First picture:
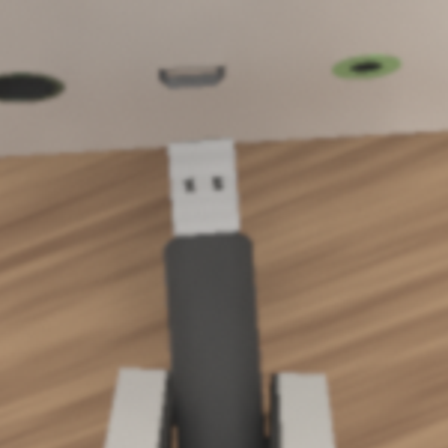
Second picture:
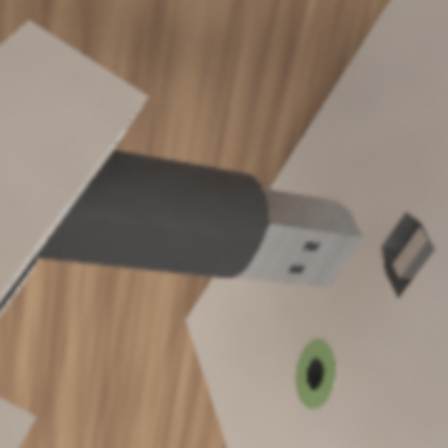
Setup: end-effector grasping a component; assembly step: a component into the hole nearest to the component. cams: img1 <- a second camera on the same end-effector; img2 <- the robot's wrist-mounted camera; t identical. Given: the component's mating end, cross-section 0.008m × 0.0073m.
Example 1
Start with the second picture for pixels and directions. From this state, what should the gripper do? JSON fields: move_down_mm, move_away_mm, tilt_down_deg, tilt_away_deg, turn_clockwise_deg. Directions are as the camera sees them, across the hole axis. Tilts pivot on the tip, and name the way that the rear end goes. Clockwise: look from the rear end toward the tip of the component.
{"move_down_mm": 0.0, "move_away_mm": -1.1, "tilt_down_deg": -1, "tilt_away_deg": -1, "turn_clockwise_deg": 0}
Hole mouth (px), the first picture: (192, 77)
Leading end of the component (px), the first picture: (201, 147)
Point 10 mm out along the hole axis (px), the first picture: (195, 155)
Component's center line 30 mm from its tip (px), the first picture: (217, 382)
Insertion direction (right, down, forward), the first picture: [-0.04, -1.00, 0.04]
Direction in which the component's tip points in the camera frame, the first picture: [-0.07, -1.00, 0.04]
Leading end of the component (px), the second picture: (337, 240)
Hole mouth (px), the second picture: (404, 251)
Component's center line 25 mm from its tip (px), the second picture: (124, 210)
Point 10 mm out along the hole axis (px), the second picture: (333, 239)
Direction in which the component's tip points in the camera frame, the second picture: [0.73, 0.14, 0.67]
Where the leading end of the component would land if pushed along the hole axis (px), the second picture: (398, 250)
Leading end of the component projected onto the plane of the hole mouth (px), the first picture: (197, 79)
